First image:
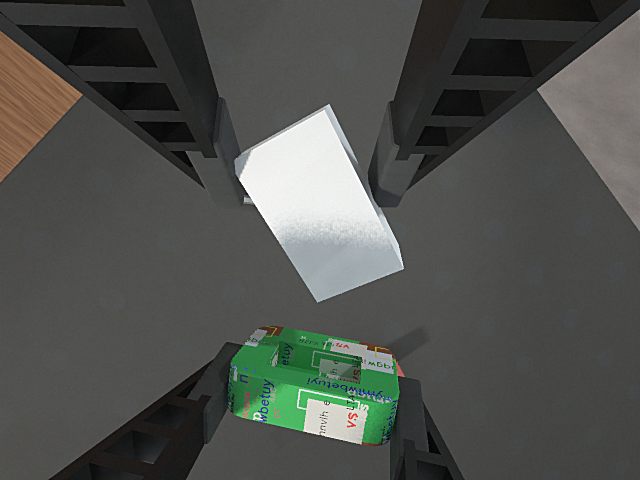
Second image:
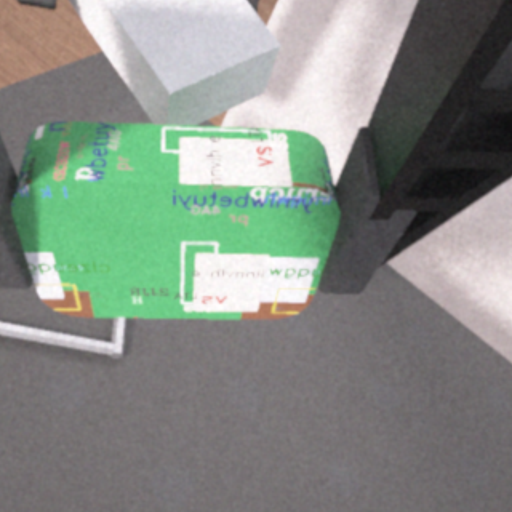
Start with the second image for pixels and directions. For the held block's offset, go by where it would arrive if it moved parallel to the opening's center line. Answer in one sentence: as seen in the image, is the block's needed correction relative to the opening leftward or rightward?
Its needed correction is leftward.
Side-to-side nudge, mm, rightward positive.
-11 mm
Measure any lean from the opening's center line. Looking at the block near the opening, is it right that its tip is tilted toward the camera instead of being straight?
No
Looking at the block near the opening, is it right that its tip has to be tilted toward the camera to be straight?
Yes
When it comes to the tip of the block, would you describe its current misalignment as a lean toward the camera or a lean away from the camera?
Away
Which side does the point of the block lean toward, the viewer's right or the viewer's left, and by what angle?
The viewer's right, 32°
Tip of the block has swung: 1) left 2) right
2
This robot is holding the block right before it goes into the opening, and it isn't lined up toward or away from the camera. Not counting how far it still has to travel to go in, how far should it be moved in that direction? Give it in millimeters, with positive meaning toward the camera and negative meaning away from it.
+1 mm
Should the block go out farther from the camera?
No
